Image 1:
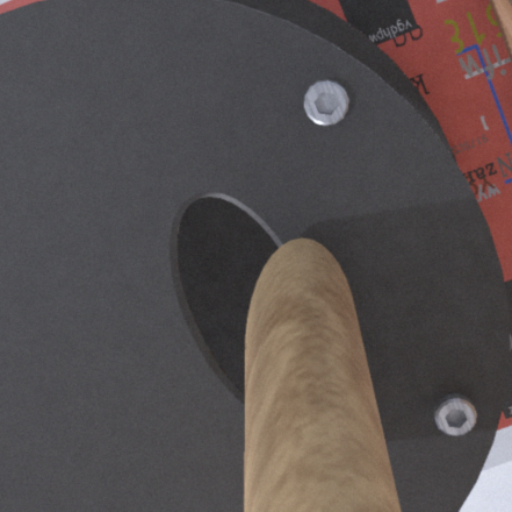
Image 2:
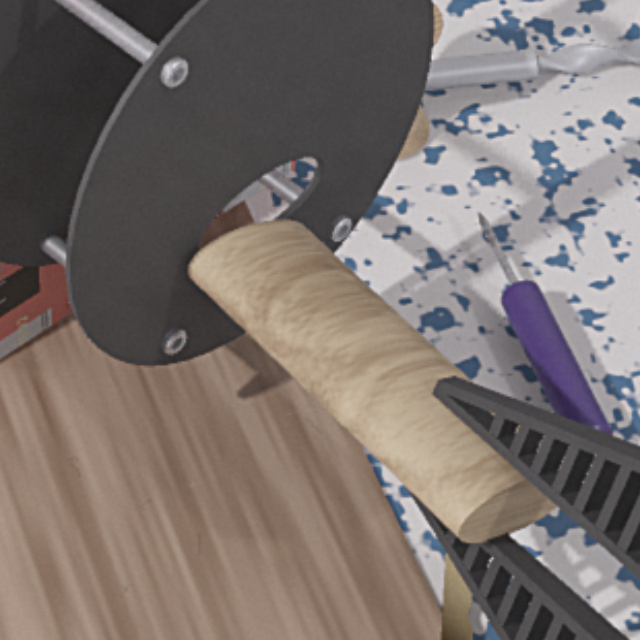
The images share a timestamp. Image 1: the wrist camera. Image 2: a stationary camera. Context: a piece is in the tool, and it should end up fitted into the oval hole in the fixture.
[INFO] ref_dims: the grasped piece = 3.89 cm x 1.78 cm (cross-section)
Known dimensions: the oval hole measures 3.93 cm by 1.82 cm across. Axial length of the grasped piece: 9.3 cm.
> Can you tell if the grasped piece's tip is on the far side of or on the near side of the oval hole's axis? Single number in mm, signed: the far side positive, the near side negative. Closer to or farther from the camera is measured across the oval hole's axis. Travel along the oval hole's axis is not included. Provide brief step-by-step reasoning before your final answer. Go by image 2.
Image 2: tip at (248, 251), oval hole at (262, 207)
Image 1: tip at (302, 354), oval hole at (248, 310)
Let g be the gap along the axis, d the offset away from image 2's camera, and s the offset downward in image 2
s ≈ 10.2 mm
In image 2 it looks 3.7 mm out along the axis: 0.86 g + 0.5 d = 3.7
In image 1 it looks 5.1 mm out along the axis: 0.39 g - 0.86 d + 0.32 s = 5.1
Solving: g = 4.4 mm, d = -0.1 mm
Answer: -0.1
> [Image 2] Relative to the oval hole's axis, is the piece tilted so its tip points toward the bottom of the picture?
no
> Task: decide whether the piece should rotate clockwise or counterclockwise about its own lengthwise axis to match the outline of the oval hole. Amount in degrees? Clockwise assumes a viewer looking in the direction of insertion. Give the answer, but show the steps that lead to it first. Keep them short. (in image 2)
Across its tip, its midline runs from (236, 281) to (261, 221)
Matched to the oval hole, that would run from (246, 277) to (250, 226)
So it's rolled about 22° clockwise
Answer: counterclockwise, 22°
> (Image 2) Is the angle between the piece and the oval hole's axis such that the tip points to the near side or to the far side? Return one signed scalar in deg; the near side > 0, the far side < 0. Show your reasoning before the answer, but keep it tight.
Tip at (248, 251)
50 mm back along its center line: (388, 384)
If it were straight, that would be at (403, 368)
The difference has a component of 0.9 px to the near side
At about 1.95 px/mm, that's 0.9 / 1.95 = 0.5 mm
Its back end leans asin(0.5 / 50) = 1° that way, so its tip points to the far side
Answer: -1
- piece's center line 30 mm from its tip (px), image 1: (314, 468)
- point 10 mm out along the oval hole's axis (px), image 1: (243, 336)
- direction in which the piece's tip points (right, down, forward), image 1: [-0.08, -0.30, 0.95]
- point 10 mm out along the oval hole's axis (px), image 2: (292, 229)
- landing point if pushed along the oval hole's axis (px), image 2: (235, 242)
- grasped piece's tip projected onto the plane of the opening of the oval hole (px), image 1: (303, 342)
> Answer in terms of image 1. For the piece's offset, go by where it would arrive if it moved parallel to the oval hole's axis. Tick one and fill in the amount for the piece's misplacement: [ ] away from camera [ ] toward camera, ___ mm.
Away from camera, 4.3 mm
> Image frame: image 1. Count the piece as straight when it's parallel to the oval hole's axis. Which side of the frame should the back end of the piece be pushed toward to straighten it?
Left
